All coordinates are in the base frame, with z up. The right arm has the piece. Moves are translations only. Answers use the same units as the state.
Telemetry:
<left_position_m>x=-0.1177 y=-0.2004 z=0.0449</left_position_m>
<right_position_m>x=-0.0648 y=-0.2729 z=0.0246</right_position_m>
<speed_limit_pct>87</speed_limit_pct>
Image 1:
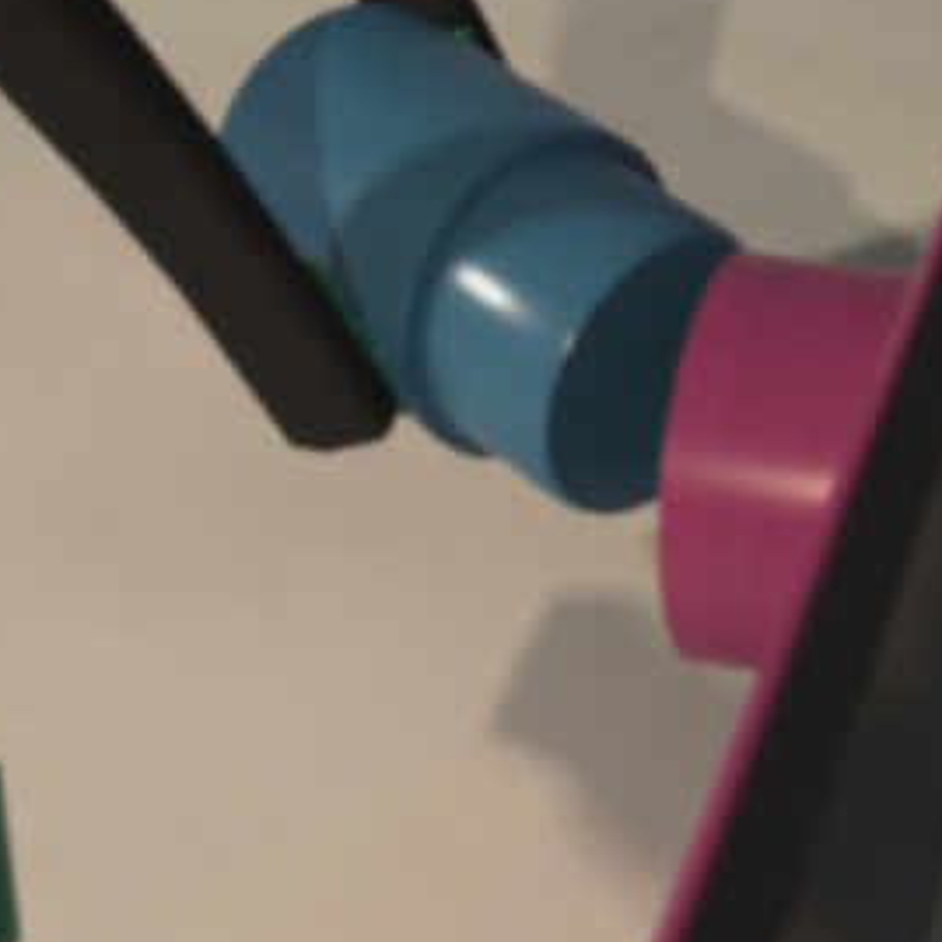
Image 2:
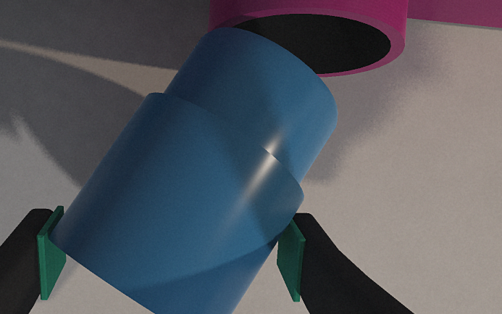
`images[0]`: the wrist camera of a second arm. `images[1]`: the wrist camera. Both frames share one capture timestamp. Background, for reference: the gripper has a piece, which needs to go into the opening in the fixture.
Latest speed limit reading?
87%

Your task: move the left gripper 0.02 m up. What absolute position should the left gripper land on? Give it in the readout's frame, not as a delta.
x=-0.1177 y=-0.2004 z=0.0649
